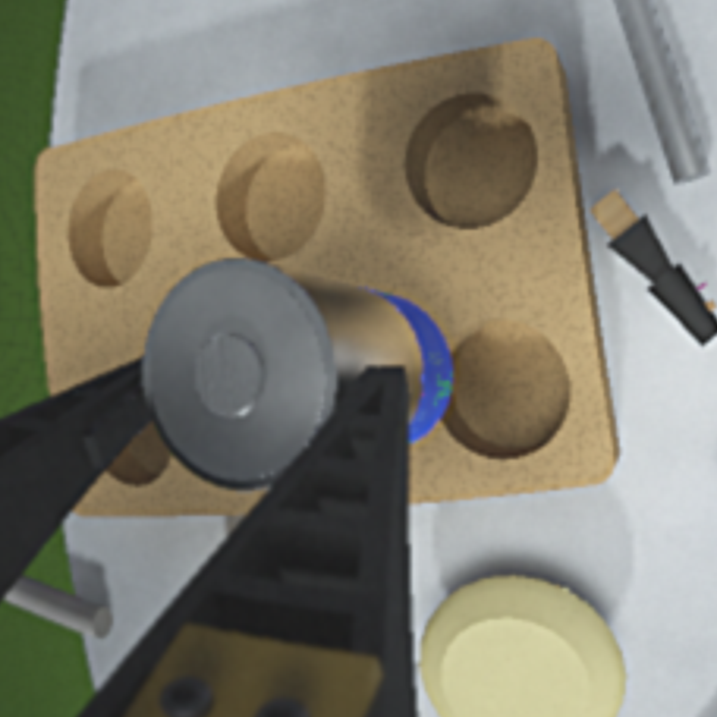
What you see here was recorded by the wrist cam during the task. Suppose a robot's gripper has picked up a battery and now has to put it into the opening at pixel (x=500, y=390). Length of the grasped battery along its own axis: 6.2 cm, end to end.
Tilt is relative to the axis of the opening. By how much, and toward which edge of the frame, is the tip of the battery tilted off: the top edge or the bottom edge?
3° toward the bottom edge
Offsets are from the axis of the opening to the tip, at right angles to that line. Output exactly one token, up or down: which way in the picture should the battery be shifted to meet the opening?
down
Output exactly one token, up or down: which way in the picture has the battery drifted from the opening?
up
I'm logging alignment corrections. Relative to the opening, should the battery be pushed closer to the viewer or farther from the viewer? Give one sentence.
It should be pushed closer to the viewer.
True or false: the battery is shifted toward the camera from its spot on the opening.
False
